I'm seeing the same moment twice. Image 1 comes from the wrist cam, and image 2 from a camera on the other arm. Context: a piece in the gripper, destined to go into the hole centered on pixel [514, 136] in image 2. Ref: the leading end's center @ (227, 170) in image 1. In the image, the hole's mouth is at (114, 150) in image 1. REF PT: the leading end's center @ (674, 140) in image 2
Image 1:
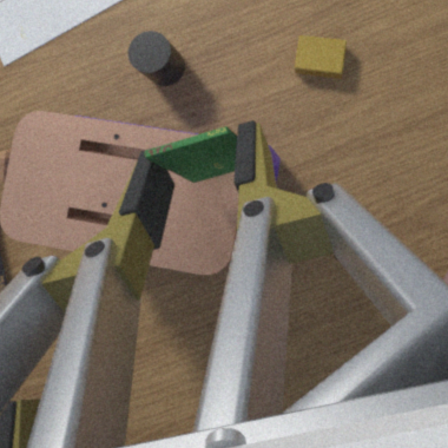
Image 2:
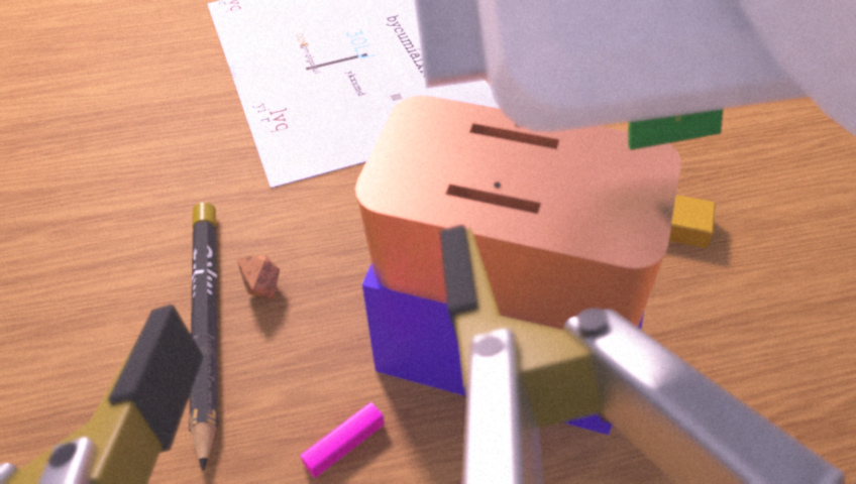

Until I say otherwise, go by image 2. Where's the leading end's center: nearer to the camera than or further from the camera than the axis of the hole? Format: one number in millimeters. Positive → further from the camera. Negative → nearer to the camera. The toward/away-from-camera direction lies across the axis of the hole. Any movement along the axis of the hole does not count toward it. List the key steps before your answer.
Image 2: leading end at (674, 140), hole at (514, 136)
Image 1: leading end at (227, 170), hole at (114, 150)
Let g be the gap along the axis, d the offset away from image 2's camera, and s the offset to the right in image 2
s ≈ 43.1 mm
In image 2 it looks 0.3 mm out along the axis: 0.69 g + 0.72 d - 0.11 s = 0.3
In image 1 it looks 4.5 mm across the axis (down is positive): -1.0 d + 0.04 s = 4.5
Solving: g = 10.2 mm, d = -2.8 mm
=> -2.8
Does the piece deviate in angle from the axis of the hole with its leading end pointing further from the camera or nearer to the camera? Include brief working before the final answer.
Leading end at (674, 140)
10 mm back along its center line: (675, 107)
If it were straight, that would be at (682, 113)
The difference has a component of 6.4 px further from the camera
At about 2.76 px/mm, that's 6.4 / 2.76 = 2.3 mm
Its tail end leans asin(2.3 / 10) = 13° that way, so its leading end points nearer to the camera
=> Nearer
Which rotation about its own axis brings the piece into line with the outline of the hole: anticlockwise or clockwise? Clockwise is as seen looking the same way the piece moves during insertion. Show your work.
Across its leading end, its midline runs from (629, 149) to (719, 132)
Matched to the hole, that would run from (627, 139) to (722, 142)
So it's rolled about 23° anticlockwise
=> Clockwise
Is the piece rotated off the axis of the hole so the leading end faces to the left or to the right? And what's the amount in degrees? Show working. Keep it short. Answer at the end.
Leading end at (674, 140)
10 mm back along its center line: (675, 107)
If it were straight, that would be at (682, 113)
The difference has a component of 7.3 px to the left
At about 4.08 px/mm, that's 7.3 / 4.08 = 1.8 mm
Its tail end leans asin(1.8 / 10) = 10° that way, so its leading end points to the right
=> Right, 10°
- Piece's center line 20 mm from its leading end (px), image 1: (203, 154)
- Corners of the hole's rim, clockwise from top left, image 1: (80, 139), (150, 150), (148, 161), (78, 150)
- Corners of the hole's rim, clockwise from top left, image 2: (472, 122), (559, 139), (556, 149), (468, 132)
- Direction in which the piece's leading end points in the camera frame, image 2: [0.17, 0.77, 0.62]
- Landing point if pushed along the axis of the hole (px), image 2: (666, 165)
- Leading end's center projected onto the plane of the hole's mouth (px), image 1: (233, 170)
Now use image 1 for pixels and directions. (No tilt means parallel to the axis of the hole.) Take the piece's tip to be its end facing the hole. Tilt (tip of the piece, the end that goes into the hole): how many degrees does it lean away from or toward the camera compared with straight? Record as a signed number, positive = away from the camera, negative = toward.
-9°
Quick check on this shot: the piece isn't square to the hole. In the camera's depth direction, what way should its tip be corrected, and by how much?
Away from the camera, 9°
